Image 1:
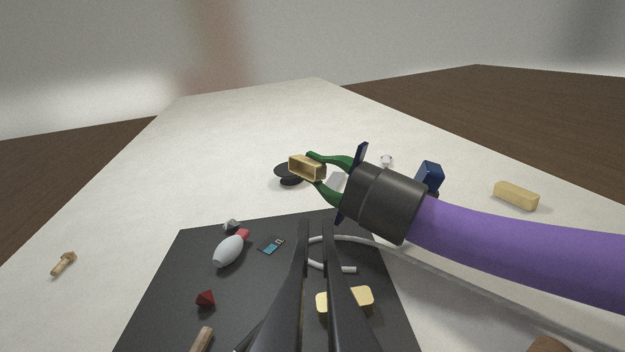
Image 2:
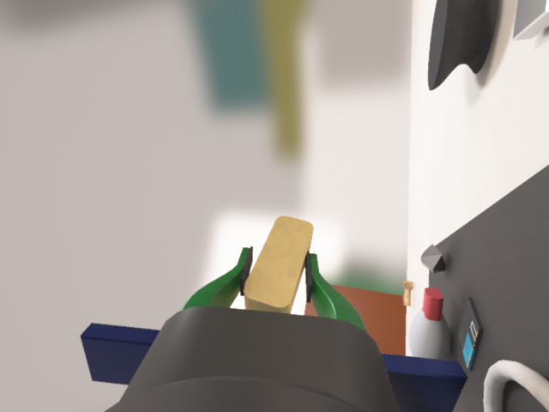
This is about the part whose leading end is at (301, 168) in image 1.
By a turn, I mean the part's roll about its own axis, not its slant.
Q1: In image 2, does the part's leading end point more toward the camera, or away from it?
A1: away
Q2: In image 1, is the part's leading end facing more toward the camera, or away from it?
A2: toward
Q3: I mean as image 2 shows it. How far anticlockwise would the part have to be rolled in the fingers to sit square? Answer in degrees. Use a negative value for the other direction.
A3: 13
